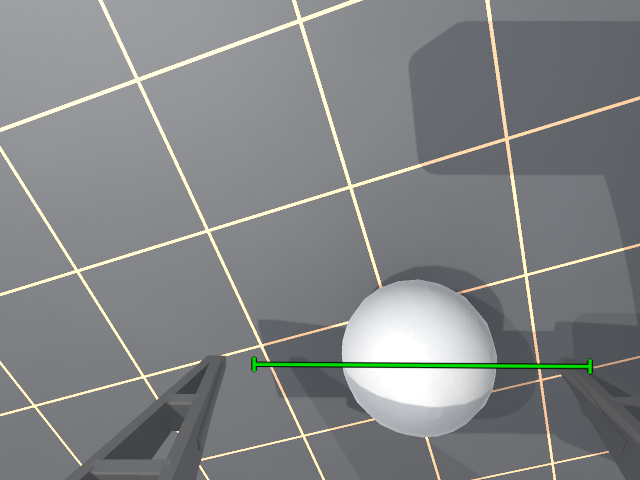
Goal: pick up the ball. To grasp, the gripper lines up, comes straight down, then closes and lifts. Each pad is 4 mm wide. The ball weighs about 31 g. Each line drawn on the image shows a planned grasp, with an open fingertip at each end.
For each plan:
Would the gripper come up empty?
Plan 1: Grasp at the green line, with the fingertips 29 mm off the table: No.
